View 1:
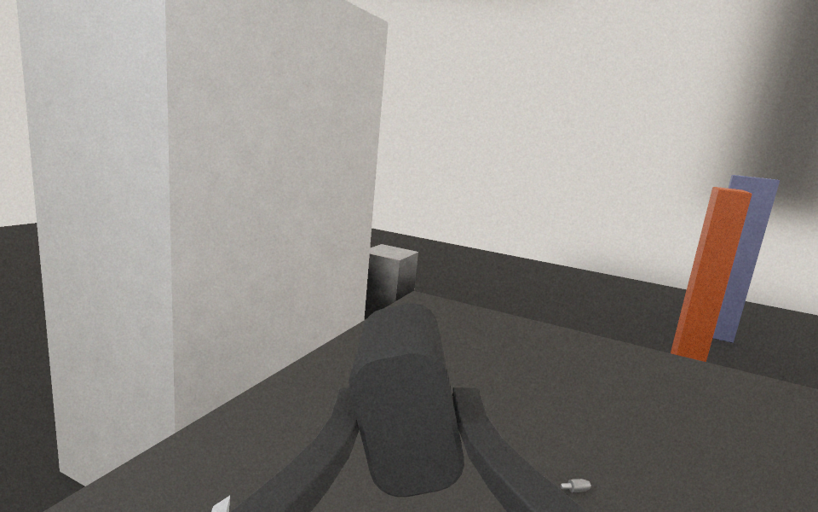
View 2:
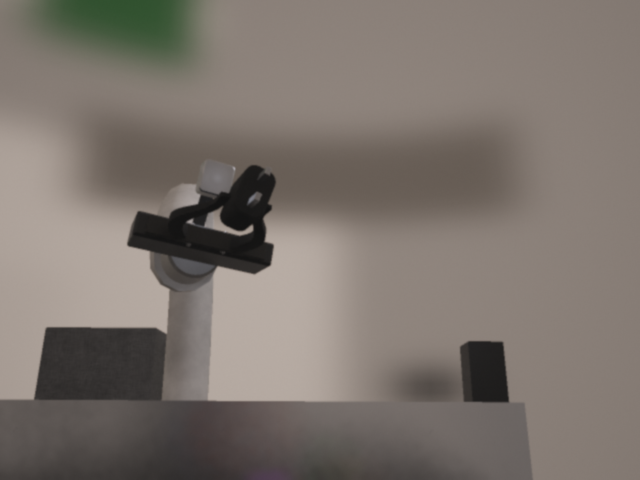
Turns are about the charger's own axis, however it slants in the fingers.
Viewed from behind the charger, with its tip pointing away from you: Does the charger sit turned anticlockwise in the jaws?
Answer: Yes

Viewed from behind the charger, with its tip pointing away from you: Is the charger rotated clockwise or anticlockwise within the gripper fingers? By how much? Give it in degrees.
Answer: Anticlockwise, 11.8 degrees

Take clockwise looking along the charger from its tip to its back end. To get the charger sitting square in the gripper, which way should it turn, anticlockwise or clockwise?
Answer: Anticlockwise
